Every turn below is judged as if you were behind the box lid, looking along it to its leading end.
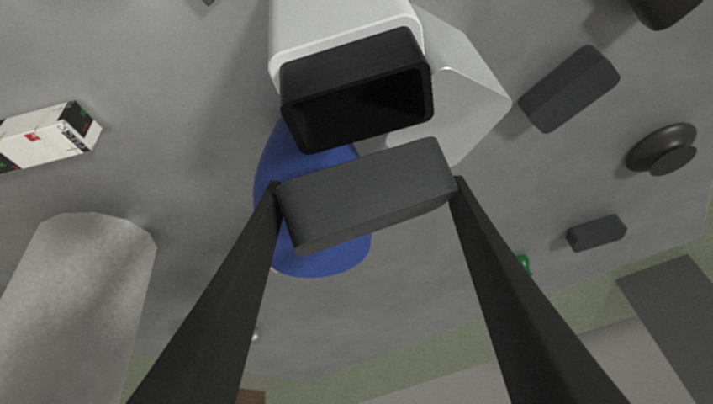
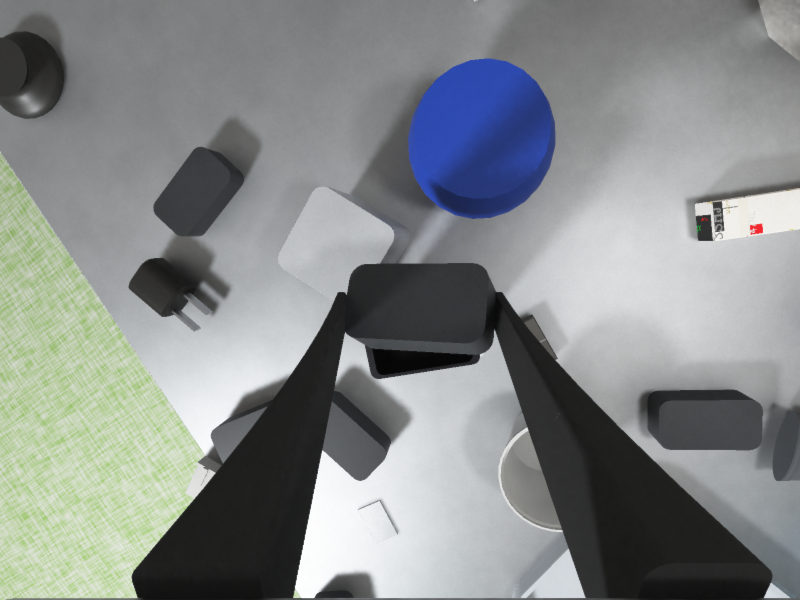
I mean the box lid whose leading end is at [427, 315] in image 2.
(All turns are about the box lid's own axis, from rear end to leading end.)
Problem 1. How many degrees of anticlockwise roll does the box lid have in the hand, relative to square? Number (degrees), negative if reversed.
-7.7
